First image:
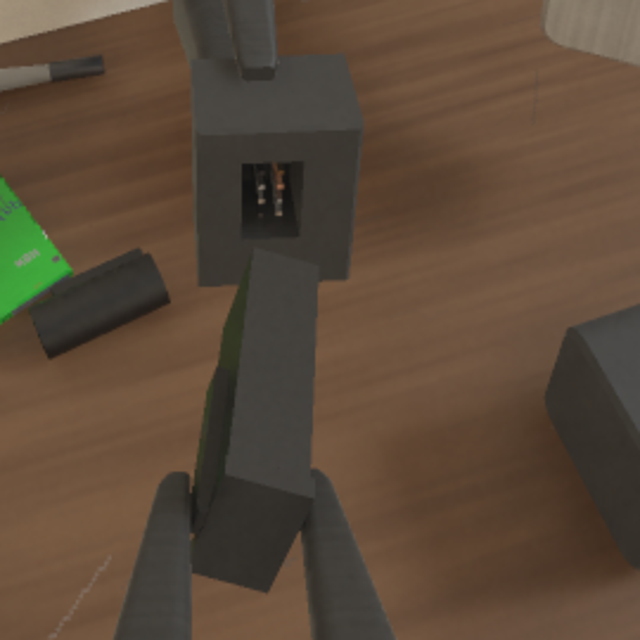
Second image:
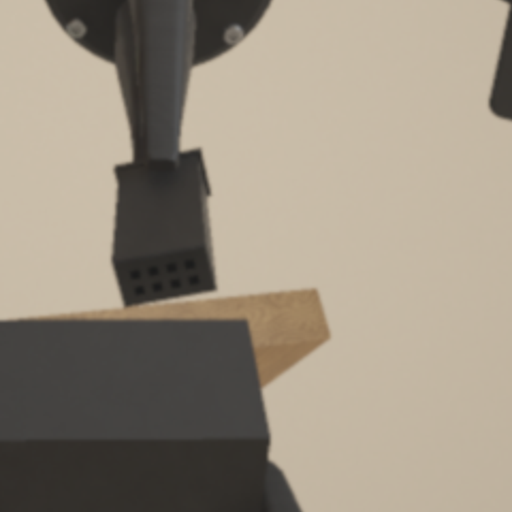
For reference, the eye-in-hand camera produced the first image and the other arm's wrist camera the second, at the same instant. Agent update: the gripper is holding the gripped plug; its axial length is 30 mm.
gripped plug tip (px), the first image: (269, 295)
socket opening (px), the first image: (271, 201)
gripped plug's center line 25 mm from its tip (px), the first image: (251, 487)
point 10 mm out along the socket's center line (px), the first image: (280, 256)
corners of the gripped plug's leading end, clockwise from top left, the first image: (253, 245), (319, 263), (285, 343), (223, 326)
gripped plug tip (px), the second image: (164, 277)
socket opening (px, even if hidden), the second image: (129, 389)
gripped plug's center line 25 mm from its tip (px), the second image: (162, 191)
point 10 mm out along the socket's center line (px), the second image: (126, 324)
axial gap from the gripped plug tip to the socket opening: 2.14 cm
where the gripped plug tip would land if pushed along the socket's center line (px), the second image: (177, 405)
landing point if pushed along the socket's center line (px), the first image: (252, 170)
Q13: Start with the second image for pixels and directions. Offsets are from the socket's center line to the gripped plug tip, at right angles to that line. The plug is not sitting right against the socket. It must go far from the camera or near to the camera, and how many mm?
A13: Near to the camera, by 3.2 mm.
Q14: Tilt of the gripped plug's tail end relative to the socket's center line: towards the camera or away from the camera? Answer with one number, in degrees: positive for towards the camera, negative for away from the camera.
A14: -10
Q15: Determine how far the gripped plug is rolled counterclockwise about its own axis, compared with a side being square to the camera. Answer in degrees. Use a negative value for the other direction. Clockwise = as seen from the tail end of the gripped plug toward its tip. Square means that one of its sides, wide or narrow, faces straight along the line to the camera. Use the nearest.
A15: -12
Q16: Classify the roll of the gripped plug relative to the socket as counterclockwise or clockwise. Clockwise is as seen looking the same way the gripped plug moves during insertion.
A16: clockwise
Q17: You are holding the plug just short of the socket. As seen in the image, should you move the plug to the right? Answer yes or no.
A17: No
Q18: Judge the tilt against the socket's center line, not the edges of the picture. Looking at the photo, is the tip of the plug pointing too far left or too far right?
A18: It's pointing too far left.
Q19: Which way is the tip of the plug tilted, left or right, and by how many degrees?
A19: Left, 3 degrees
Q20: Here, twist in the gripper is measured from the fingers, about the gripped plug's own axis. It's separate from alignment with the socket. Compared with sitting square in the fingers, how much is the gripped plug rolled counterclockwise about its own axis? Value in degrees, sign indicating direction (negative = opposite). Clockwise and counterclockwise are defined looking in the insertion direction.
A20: -16
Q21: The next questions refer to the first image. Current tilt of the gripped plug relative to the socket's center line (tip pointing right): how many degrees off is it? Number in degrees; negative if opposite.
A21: 9
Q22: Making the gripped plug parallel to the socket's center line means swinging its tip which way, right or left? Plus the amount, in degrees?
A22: left, 9 degrees
